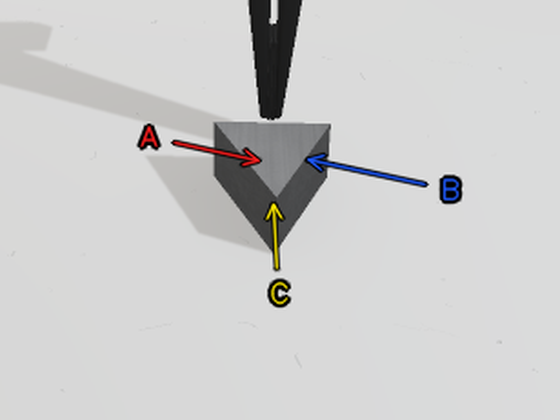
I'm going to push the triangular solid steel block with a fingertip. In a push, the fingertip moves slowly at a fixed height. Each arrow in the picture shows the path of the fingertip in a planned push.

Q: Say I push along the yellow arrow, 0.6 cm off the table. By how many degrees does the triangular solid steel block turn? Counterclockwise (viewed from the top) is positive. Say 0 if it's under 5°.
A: 0
